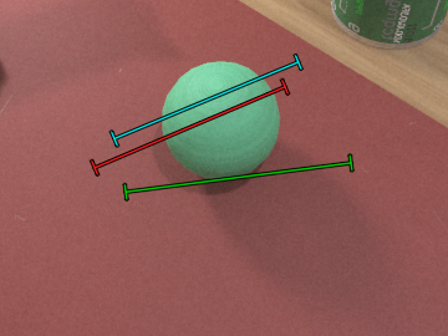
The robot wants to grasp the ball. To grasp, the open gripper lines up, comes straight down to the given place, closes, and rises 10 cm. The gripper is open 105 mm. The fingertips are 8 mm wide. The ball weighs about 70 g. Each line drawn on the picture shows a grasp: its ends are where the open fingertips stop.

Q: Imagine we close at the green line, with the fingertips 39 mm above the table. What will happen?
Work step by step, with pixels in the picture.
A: Open fingertips: (125, 191) and (350, 162)
Way in: clear.
Between the pads: nothing. They close 6 mm to the side of it.
Answer: The fingers miss it, and close on air.
